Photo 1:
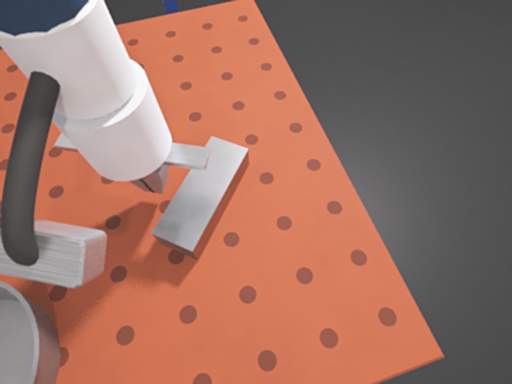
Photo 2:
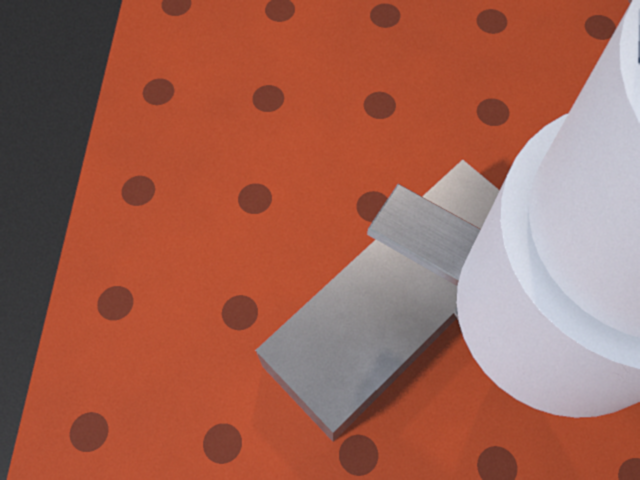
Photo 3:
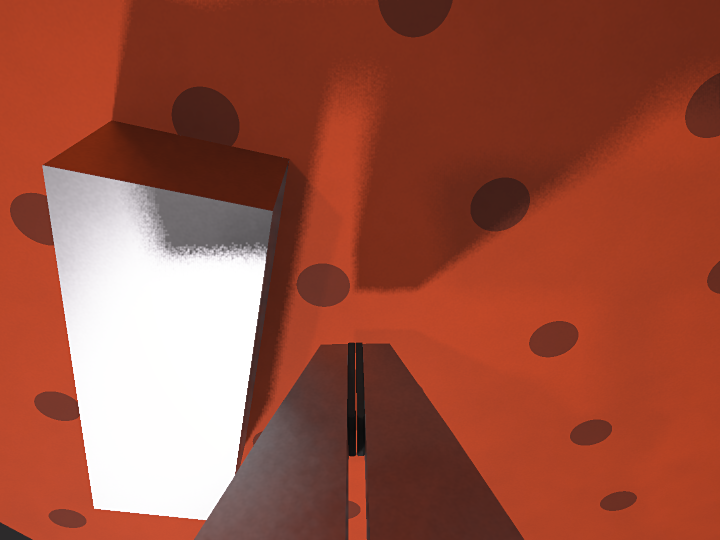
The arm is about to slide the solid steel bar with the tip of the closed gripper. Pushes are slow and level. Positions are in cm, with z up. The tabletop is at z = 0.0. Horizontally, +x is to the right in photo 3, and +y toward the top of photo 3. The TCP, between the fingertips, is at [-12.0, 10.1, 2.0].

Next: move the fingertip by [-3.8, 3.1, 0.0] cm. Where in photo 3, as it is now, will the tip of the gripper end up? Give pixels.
[197, 271]

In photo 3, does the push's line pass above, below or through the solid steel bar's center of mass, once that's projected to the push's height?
Above it

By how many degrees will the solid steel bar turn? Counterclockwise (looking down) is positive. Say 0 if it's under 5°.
26

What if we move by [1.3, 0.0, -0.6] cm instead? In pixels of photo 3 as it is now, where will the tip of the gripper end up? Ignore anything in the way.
[399, 347]
